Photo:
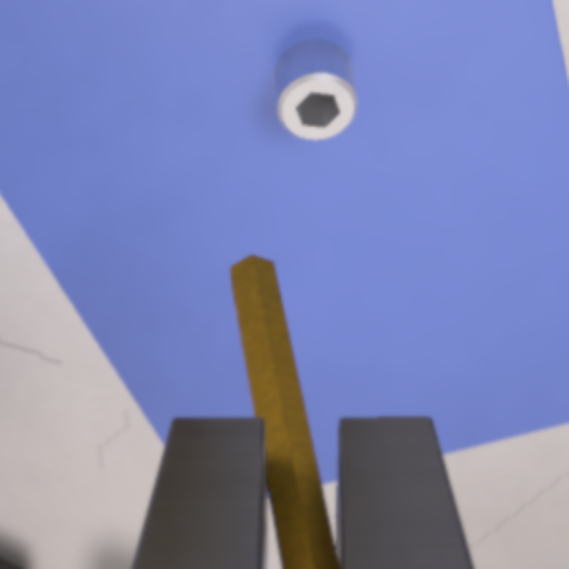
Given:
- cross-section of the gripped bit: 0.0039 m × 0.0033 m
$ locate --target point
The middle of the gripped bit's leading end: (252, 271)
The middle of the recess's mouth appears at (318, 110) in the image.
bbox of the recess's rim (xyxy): [295, 92, 340, 127]
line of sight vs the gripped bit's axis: 40°
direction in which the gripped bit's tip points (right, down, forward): [-0.12, -0.72, 0.68]
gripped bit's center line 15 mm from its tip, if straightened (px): (261, 422)
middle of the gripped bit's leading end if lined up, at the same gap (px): (341, 300)
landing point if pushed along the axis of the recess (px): (239, 81)

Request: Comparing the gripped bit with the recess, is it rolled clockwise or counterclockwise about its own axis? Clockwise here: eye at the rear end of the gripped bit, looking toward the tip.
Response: clockwise

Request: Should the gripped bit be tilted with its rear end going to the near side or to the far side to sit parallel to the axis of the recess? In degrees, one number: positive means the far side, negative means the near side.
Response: 3

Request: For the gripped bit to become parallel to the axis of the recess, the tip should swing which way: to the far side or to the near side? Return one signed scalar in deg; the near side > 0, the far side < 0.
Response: 3

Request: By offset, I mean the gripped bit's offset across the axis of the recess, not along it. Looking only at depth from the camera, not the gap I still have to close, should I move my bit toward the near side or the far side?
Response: Toward the far side.

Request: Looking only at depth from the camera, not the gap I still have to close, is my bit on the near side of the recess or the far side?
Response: It's on the near side.

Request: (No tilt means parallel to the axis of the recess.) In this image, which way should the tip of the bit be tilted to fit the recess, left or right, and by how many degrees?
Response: Right, 5 degrees

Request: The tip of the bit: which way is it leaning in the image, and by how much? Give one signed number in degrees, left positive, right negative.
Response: 5°
